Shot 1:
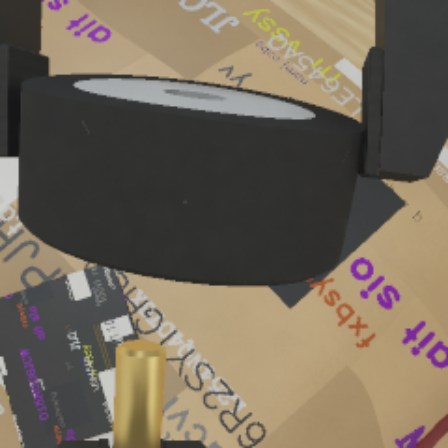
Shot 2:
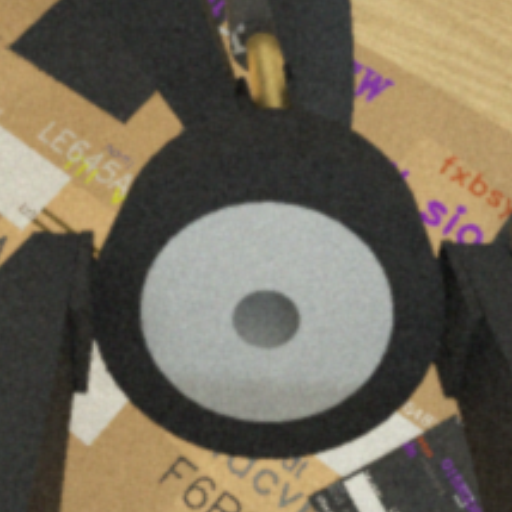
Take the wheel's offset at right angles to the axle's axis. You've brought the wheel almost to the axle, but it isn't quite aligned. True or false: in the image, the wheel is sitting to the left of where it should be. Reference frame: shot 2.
True
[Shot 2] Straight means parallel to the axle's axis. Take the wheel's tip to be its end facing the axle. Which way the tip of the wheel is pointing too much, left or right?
It points too much to the right.
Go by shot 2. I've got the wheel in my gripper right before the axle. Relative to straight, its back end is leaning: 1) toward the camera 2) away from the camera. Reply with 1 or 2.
1
